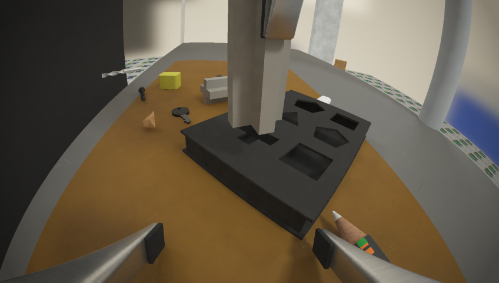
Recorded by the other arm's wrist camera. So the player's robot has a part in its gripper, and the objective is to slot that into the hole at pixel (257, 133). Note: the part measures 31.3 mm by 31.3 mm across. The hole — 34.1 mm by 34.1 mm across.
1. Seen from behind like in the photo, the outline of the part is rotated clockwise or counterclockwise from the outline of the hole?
clockwise
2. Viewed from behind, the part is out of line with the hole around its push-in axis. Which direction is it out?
Clockwise
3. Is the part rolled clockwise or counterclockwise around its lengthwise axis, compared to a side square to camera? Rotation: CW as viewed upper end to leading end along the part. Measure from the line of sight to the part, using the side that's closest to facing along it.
Counterclockwise
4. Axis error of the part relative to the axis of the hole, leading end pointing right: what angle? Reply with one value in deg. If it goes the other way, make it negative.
+3
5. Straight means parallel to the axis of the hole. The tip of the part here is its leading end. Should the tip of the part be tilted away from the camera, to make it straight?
No
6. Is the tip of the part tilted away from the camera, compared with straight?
Yes
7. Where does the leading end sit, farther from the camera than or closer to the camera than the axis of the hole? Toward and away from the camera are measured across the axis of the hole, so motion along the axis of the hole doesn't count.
Closer
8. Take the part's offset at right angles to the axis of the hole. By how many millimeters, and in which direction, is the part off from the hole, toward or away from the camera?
25.8 mm toward the camera
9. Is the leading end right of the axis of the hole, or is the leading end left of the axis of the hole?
Left
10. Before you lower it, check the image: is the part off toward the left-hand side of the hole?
Yes
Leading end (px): x=255, y=119
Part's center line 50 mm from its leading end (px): x=260, y=34
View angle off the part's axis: 60°
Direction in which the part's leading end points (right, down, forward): [-0.04, 0.81, 0.59]
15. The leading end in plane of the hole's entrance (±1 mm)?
No
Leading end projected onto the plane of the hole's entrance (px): x=251, y=152
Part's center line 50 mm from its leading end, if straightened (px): x=265, y=34
